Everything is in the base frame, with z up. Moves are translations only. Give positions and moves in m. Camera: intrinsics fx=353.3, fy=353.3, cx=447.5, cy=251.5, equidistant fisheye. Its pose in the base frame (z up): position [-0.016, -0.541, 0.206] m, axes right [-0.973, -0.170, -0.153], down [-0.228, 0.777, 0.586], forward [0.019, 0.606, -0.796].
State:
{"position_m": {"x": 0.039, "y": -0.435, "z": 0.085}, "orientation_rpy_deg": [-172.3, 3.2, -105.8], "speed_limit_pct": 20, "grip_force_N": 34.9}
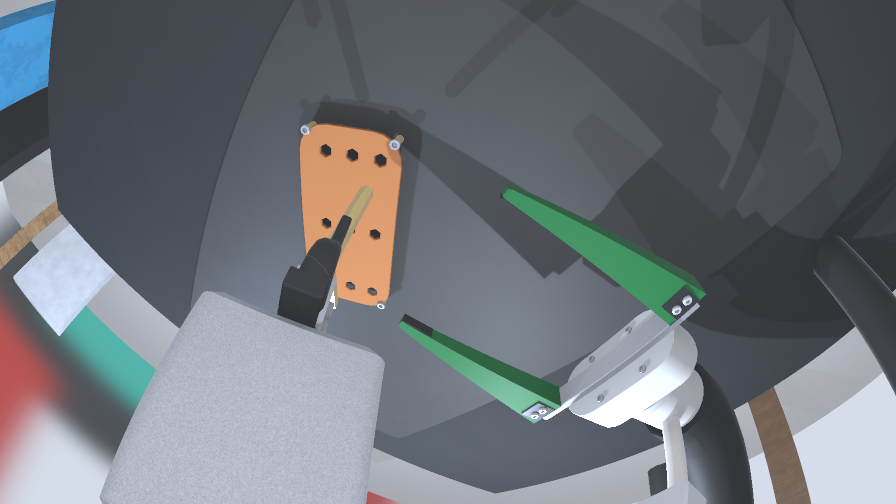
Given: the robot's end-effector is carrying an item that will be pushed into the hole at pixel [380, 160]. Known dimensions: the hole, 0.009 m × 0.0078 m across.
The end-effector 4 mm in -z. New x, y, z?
{"x": 0.039, "y": -0.435, "z": 0.081}
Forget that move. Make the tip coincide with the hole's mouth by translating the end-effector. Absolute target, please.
{"x": 0.041, "y": -0.443, "z": 0.058}
